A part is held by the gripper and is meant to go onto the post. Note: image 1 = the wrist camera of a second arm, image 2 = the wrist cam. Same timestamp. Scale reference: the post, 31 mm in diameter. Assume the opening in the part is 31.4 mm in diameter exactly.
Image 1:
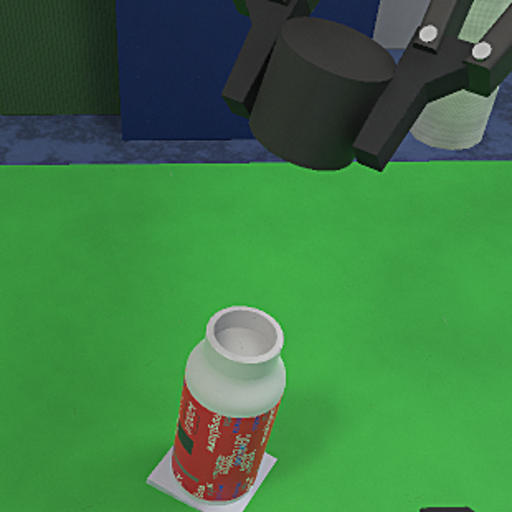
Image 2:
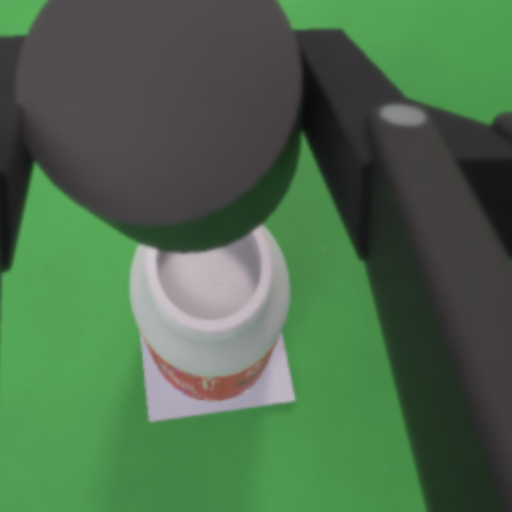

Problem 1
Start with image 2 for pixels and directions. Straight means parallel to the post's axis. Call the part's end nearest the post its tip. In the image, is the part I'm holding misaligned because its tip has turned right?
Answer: Yes
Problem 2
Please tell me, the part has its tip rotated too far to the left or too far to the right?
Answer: Too far to the right.
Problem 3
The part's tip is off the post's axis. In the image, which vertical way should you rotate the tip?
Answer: Down
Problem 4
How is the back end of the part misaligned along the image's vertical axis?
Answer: Tilted down
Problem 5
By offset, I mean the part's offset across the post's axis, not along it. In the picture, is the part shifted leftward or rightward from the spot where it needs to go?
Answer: It's shifted leftward.
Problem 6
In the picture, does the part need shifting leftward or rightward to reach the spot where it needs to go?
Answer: It needs shifting rightward.
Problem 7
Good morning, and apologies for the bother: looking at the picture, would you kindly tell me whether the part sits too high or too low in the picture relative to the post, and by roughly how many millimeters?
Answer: Too low, by 1.0 mm
